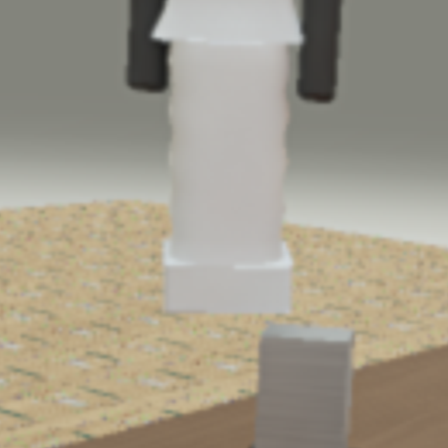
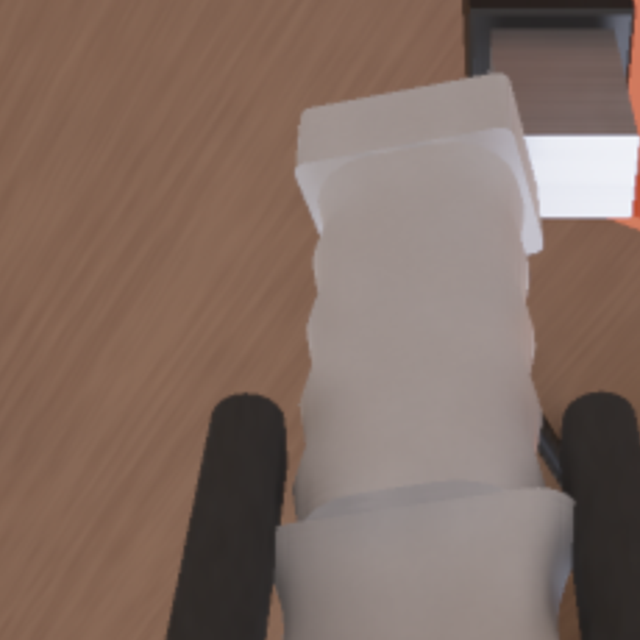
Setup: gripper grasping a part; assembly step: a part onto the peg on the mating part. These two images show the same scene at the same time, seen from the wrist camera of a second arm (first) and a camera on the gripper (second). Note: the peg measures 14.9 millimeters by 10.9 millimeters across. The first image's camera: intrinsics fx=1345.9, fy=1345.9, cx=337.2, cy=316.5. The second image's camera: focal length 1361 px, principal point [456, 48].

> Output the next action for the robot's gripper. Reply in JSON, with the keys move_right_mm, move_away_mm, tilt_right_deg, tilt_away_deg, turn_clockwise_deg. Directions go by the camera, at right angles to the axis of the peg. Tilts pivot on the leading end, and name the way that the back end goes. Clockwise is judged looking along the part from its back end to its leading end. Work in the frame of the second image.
{"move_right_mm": 15.0, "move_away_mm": 7.2, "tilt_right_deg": 1, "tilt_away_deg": -6, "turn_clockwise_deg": 14}
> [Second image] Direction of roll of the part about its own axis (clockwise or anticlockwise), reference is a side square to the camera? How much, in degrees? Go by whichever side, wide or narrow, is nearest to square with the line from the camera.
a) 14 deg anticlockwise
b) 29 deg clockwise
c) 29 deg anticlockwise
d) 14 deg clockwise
a
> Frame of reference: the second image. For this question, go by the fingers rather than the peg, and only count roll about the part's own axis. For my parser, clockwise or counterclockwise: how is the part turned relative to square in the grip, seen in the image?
counterclockwise
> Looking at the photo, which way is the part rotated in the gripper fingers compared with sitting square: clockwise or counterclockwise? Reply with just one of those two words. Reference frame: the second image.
counterclockwise
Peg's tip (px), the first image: [308, 332]
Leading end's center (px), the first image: [225, 299]
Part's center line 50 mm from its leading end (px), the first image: [230, 6]
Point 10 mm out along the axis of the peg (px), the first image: [311, 274]
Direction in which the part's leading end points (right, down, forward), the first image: [-0.04, 0.95, 0.30]
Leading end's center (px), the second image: [422, 152]
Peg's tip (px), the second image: [566, 177]
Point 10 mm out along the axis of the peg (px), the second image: [574, 236]
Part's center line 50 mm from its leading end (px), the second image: [420, 603]
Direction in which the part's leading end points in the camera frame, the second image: [-0.02, -0.62, 0.79]
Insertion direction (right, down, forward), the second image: [-0.02, -0.52, 0.85]
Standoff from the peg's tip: 3.4 mm
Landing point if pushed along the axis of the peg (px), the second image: [422, 132]
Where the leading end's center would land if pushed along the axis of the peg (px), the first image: [224, 318]
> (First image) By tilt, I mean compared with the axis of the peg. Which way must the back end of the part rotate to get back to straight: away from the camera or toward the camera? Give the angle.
Away from the camera, 6°
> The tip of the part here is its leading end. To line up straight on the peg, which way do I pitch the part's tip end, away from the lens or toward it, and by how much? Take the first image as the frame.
Toward the lens, 6°
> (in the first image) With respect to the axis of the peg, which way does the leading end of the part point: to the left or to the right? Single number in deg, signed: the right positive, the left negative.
1
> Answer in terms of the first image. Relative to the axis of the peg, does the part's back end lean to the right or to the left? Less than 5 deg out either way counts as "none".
none
